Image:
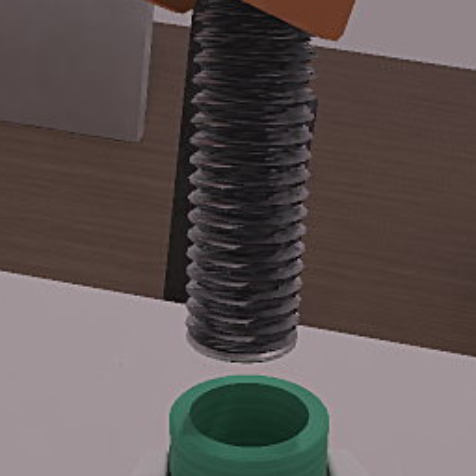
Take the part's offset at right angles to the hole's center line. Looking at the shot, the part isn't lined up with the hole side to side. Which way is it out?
Left
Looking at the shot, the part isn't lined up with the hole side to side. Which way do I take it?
Right
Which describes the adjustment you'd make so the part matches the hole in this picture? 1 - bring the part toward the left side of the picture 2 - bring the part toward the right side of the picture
2
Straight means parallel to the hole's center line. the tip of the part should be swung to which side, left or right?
right
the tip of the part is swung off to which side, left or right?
left
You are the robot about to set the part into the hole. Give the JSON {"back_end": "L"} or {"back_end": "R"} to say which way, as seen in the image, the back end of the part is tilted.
{"back_end": "R"}
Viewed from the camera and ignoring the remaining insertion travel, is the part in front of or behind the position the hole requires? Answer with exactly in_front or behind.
behind
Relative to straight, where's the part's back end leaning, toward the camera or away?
It's leaning away from the camera.
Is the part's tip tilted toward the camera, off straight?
Yes.
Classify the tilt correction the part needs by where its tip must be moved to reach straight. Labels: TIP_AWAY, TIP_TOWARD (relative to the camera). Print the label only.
TIP_AWAY
